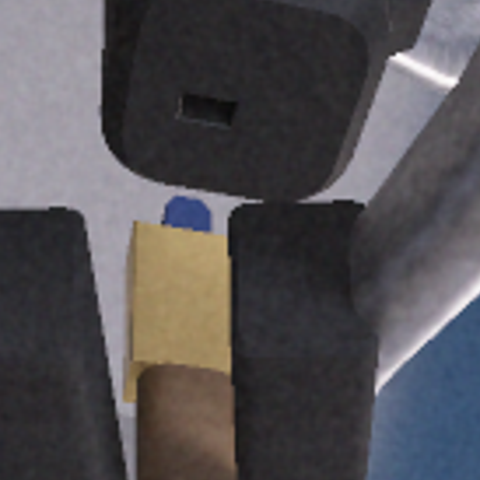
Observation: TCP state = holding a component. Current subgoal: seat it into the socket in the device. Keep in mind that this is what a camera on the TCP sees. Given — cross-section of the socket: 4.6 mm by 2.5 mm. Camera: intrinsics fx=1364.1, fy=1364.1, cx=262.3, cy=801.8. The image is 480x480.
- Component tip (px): [186, 201]
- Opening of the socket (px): [207, 110]
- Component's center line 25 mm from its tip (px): [188, 438]
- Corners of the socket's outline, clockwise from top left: [184, 94], [235, 103], [229, 127], [178, 117]
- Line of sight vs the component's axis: 43°
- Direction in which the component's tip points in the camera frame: [-0.03, -0.92, 0.39]
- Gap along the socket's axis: 10 mm
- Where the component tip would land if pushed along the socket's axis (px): [186, 119]
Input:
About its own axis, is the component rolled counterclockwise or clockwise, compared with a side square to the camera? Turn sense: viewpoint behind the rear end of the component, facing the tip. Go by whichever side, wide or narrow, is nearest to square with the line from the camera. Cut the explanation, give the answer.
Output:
Clockwise
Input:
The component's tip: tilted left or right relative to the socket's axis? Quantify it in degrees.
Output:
0°
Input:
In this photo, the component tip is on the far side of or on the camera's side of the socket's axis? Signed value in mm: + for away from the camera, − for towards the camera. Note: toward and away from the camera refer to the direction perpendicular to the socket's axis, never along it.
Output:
1
